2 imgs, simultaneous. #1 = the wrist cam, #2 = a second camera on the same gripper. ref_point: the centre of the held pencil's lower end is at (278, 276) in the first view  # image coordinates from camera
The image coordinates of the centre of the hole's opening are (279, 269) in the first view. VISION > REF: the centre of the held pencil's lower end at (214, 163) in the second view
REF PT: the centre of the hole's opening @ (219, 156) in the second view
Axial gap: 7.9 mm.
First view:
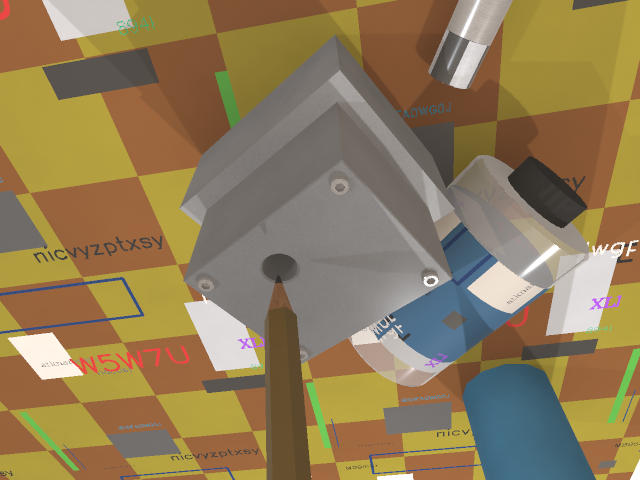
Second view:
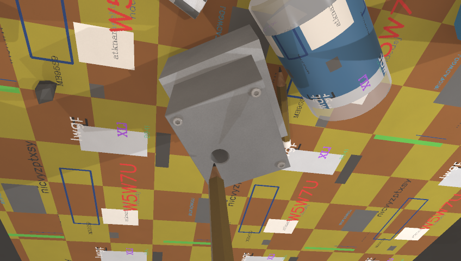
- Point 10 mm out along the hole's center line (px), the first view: (277, 290)
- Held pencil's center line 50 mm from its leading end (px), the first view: (286, 428)
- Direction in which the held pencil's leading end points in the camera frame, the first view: [-0.10, -0.60, 0.79]
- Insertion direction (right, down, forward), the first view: [0.00, -0.60, 0.80]
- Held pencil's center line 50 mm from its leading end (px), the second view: (220, 234)
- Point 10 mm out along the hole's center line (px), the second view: (220, 167)
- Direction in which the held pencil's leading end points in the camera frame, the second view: [-0.11, -0.48, 0.87]
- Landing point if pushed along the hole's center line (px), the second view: (214, 155)
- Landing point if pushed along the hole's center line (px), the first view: (279, 259)
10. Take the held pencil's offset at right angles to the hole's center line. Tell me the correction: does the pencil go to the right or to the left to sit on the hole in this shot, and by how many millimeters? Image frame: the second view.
To the right, 3 millimeters
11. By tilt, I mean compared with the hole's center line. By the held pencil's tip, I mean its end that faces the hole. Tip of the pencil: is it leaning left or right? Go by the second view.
Left.
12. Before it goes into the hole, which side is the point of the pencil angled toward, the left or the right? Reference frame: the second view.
It's angled toward the left.
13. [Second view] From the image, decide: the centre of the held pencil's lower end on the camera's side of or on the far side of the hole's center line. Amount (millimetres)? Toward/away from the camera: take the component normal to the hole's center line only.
Camera's side, 1 mm
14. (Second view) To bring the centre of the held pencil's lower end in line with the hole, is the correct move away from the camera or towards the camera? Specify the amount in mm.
Away, 1 mm
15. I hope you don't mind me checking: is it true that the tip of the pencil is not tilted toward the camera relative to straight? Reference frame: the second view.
Yes
